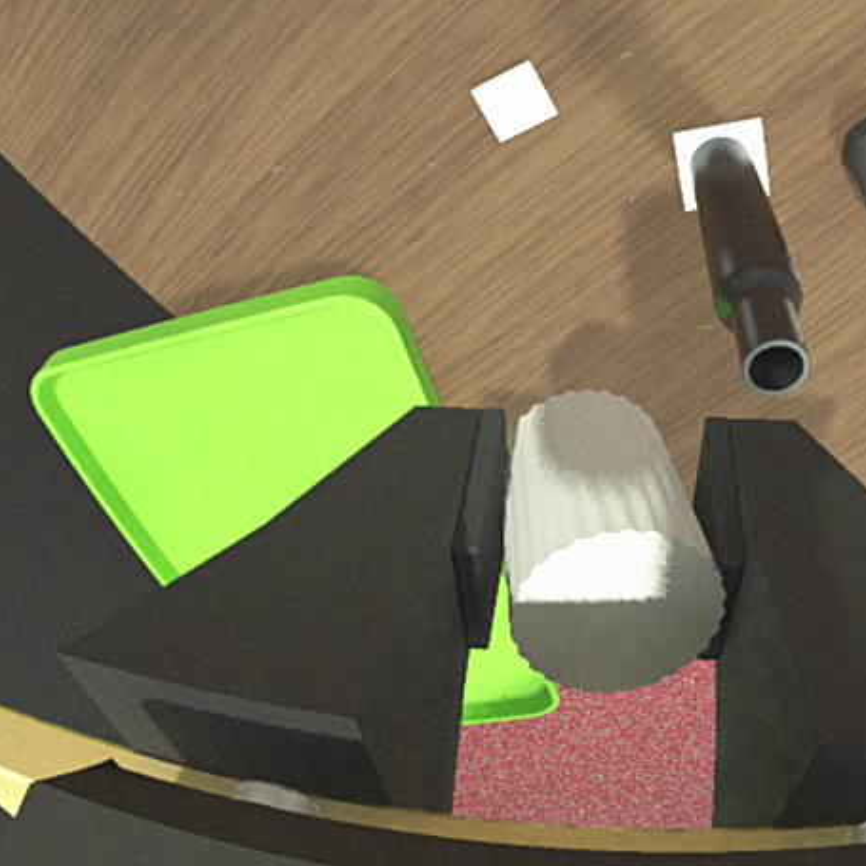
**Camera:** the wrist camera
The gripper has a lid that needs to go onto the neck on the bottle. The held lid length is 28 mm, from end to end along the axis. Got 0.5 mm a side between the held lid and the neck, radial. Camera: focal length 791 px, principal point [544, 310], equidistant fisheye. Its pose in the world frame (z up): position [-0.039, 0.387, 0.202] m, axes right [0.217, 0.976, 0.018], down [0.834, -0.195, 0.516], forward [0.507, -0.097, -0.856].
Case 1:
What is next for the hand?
Tilt the lid's tail end 12 degrees left and 12 degrees away from the camera, pivoting on its leading end. Shift the lid 28.3 mm right and 22.1 mm away from the camera. Then guide it straight on.
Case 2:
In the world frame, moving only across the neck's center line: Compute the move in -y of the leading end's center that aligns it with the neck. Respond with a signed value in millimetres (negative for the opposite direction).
-27.7
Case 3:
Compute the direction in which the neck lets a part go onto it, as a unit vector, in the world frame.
[0.00, 0.11, -0.99]
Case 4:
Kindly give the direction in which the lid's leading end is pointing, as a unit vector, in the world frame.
[0.20, -0.10, -0.98]
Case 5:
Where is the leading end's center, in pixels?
[583, 463]
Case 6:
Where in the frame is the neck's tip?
[776, 368]
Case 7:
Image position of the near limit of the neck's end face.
[775, 340]
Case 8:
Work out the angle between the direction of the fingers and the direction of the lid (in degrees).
17 degrees
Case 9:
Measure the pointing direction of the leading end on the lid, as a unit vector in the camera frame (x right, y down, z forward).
[-0.07, -0.32, 0.94]
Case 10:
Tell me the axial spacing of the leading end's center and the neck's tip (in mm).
42.8 mm
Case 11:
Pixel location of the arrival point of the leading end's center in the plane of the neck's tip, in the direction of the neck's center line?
[596, 279]
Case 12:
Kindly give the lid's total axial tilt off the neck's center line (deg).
16 degrees
